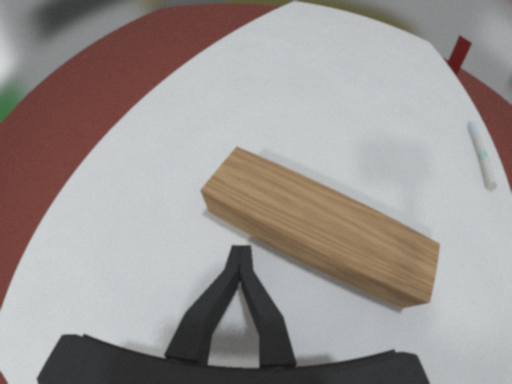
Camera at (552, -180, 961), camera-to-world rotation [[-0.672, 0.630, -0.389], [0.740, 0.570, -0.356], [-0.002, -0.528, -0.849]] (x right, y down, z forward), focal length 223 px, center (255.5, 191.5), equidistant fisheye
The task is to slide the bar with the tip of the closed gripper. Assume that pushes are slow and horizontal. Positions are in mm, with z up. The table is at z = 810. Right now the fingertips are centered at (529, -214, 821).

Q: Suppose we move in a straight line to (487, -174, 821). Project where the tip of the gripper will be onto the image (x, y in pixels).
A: (327, 246)

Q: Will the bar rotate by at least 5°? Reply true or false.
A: false
